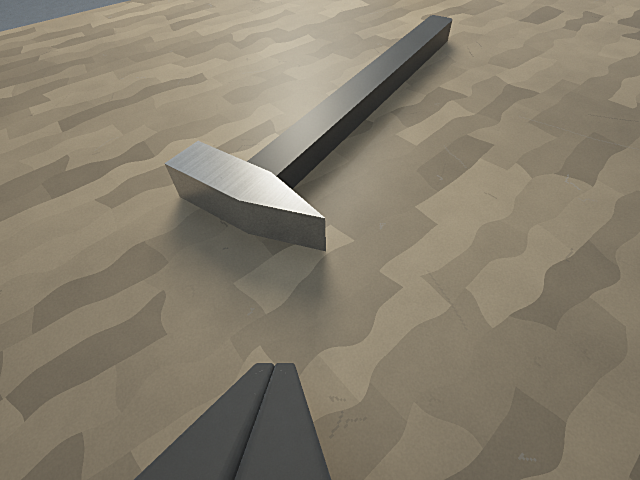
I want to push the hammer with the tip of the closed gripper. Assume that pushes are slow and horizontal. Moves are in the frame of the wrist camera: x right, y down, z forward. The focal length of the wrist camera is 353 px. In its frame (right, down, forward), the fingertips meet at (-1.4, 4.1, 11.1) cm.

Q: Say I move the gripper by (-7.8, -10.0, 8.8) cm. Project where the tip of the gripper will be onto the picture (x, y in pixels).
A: (156, 136)

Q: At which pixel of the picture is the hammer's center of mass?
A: (265, 170)

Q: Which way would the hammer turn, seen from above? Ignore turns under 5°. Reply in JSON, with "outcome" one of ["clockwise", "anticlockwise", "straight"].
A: {"outcome": "clockwise"}
